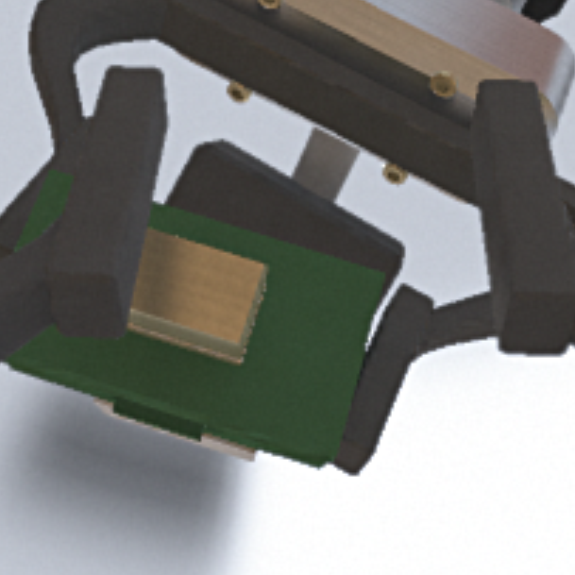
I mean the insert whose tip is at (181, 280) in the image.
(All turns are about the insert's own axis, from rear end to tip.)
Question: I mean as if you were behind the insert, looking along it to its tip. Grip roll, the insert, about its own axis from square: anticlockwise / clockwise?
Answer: clockwise
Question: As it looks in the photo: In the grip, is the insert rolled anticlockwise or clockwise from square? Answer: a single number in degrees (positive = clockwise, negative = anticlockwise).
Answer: -10.6
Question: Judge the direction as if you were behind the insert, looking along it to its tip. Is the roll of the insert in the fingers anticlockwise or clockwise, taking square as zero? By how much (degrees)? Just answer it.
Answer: clockwise, 10.6°
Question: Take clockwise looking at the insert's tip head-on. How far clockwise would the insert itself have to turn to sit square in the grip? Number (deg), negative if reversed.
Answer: 10.6
